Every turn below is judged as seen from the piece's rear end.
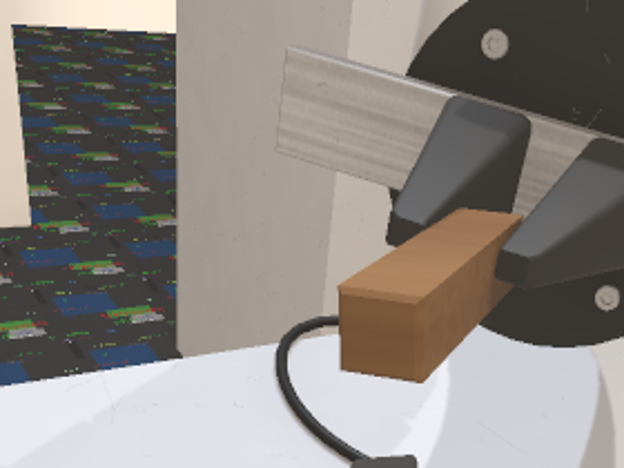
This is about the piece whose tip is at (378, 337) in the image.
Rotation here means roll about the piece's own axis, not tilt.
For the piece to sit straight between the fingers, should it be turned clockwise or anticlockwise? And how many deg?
Anticlockwise, 10.4°
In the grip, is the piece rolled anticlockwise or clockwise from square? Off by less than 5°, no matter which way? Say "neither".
Clockwise
